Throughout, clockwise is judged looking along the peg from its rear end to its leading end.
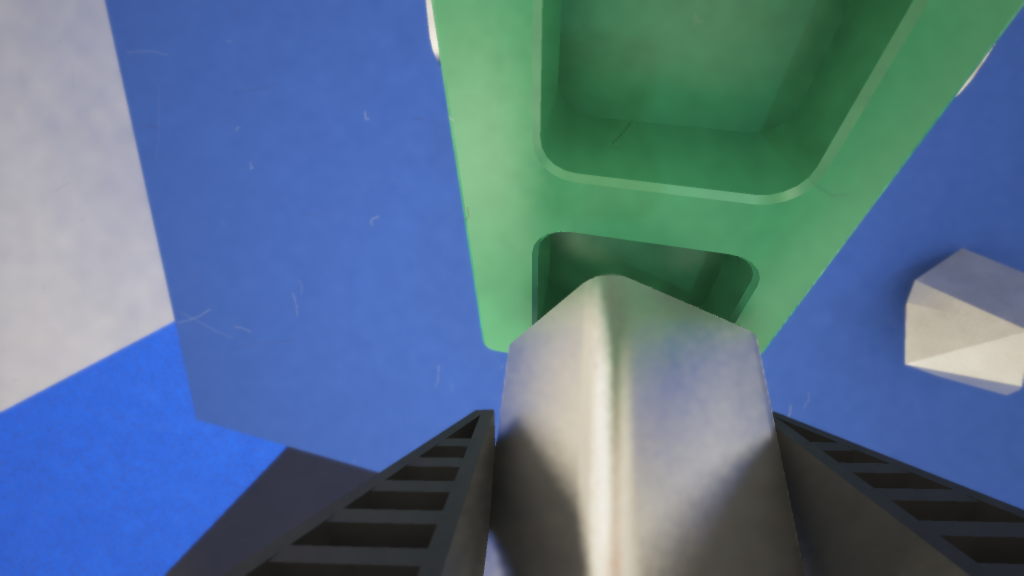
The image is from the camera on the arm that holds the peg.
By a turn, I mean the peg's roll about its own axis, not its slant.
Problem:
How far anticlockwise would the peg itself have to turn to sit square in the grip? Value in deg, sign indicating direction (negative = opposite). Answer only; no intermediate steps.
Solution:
+30.8
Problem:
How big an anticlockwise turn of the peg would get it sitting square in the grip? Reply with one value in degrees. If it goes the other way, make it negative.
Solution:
+30.8
